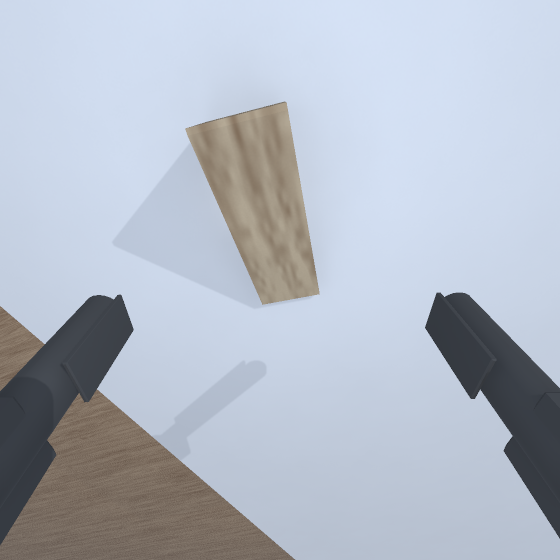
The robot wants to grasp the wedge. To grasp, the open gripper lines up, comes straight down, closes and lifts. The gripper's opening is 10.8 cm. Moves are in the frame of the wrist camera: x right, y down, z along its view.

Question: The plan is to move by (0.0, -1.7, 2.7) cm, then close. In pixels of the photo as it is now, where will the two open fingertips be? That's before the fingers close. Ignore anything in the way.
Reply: (159, 267) and (398, 265)

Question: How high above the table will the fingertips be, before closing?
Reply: 1.5 cm

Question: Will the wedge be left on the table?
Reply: Yes

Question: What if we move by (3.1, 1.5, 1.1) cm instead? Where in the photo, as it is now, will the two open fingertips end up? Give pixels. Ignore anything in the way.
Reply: (221, 347) and (493, 345)
